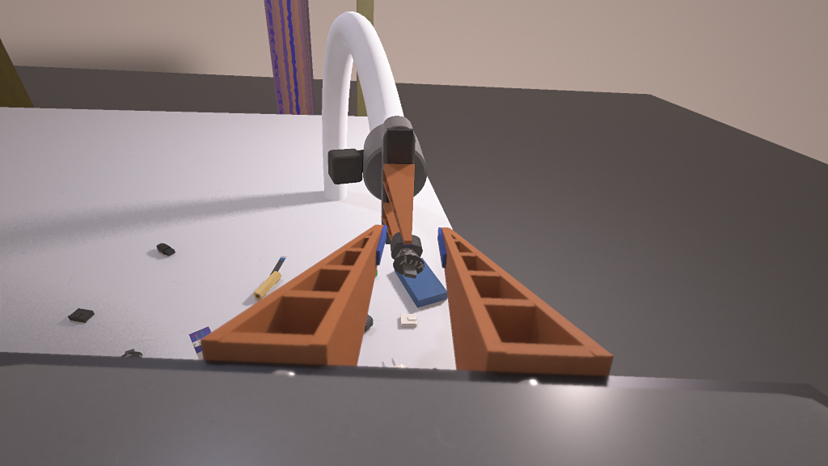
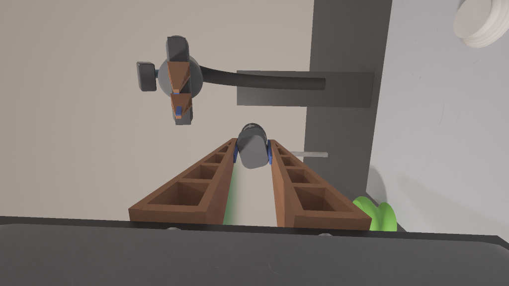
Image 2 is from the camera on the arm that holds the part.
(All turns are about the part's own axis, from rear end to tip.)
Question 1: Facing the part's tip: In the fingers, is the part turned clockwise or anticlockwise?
Clockwise
